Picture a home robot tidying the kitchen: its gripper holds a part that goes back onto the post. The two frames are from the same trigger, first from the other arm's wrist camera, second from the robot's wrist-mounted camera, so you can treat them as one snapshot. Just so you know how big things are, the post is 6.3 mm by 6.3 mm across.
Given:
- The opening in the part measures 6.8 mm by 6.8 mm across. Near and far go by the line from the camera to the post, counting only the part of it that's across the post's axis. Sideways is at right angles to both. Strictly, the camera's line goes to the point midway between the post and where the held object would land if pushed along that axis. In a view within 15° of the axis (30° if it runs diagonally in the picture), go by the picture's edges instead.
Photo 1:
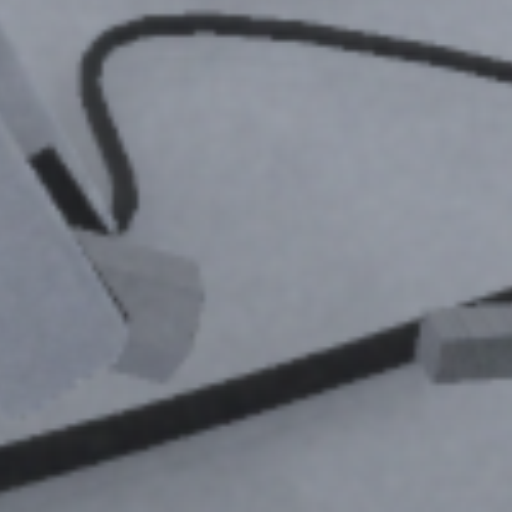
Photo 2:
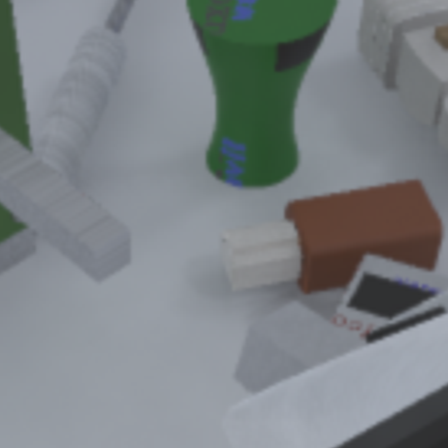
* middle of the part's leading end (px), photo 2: x=276, y=351
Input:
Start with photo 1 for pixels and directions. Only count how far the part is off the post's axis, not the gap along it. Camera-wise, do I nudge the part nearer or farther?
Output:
farther
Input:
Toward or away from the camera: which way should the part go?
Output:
Away from the camera
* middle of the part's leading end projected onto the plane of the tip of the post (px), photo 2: x=112, y=222
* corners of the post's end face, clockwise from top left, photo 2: x=93, y=249, x=129, y=227, x=131, y=262, x=96, y=284
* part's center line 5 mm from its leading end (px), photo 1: x=141, y=311
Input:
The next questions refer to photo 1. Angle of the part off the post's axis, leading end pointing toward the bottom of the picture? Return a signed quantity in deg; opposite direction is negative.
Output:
+16.6
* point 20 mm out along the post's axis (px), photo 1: x=270, y=358
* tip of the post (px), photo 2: x=113, y=256
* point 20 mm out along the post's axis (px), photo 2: x=210, y=334
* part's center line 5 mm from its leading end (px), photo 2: x=301, y=368
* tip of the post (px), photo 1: x=428, y=346
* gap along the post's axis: 31.4 mm
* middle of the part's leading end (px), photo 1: x=182, y=322
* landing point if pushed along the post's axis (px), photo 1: x=437, y=305
